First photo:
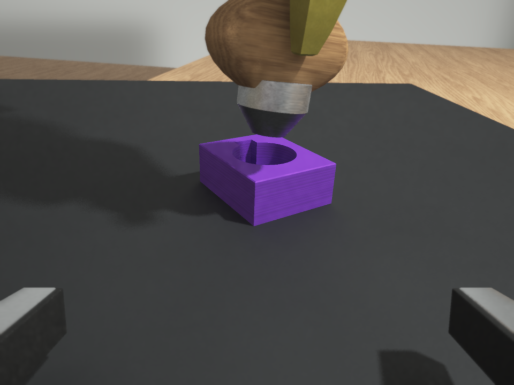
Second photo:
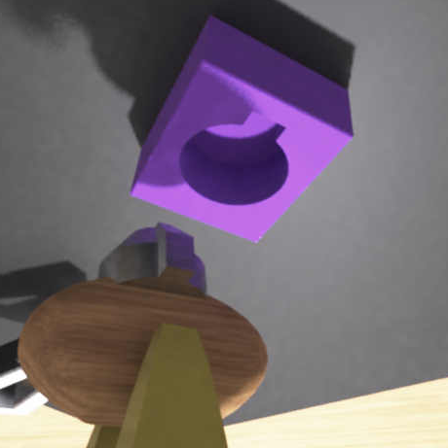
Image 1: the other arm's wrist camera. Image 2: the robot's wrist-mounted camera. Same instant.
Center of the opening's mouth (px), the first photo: (264, 152)
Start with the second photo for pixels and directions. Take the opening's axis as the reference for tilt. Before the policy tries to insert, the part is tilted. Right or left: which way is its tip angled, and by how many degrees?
Left, 9 degrees
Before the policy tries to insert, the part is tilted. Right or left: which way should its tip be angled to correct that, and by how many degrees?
Right, 9 degrees
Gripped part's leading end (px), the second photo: (152, 242)
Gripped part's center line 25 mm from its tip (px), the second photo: (153, 329)
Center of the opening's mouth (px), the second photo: (234, 168)
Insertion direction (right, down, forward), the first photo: [-0.03, 0.90, 0.44]
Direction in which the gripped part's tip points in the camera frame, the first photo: [-0.13, 0.94, 0.32]
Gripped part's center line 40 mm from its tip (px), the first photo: (285, 16)
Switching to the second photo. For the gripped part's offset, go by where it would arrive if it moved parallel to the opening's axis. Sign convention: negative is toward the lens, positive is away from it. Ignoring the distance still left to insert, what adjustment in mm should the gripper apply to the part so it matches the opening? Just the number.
-15.1
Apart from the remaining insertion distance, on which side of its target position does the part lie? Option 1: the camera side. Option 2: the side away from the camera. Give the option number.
2
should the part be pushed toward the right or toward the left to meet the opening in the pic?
toward the right
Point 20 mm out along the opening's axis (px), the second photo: (228, 227)
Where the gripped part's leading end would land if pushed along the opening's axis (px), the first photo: (266, 173)
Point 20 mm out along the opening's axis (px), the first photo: (266, 107)
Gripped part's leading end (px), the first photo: (268, 133)
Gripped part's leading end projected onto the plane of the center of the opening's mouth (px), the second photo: (161, 196)
